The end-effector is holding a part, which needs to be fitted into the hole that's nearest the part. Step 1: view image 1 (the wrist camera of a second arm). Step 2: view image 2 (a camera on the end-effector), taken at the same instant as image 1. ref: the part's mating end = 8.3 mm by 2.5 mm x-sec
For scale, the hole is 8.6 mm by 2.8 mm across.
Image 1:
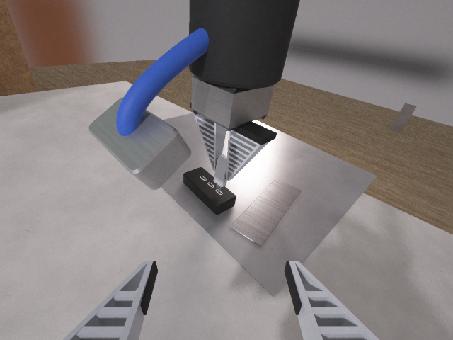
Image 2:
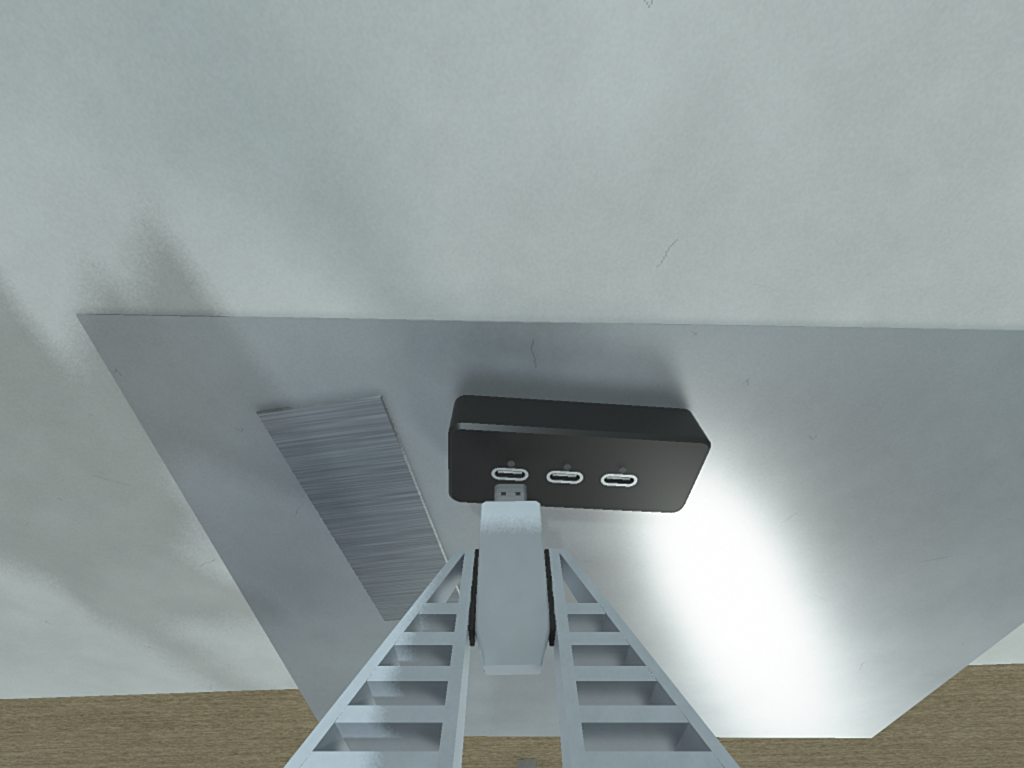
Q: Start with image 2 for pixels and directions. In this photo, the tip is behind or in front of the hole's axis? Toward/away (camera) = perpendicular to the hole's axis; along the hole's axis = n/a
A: in front

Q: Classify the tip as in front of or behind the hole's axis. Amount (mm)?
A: in front, 1.5 mm

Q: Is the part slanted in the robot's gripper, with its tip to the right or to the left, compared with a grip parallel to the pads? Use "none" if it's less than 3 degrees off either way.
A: none

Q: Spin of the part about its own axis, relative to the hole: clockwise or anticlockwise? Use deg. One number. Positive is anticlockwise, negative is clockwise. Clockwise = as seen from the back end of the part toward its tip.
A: +4

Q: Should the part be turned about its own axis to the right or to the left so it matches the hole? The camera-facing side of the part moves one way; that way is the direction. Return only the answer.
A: right

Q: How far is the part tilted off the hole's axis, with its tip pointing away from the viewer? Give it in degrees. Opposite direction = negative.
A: -6

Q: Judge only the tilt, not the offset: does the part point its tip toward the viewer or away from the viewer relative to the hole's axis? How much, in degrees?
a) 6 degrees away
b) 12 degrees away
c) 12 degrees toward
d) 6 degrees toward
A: d

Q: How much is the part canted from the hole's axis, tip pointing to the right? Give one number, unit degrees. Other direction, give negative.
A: -1
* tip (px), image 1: (218, 188)
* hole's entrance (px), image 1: (219, 192)
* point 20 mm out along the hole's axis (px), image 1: (220, 178)
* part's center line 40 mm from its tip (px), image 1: (224, 157)
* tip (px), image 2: (510, 486)
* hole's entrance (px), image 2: (509, 474)
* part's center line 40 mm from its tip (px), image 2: (513, 663)
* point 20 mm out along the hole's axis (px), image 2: (509, 535)
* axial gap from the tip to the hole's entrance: 5.9 mm
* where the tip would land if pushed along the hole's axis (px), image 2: (510, 470)
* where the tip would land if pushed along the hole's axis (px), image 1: (218, 192)
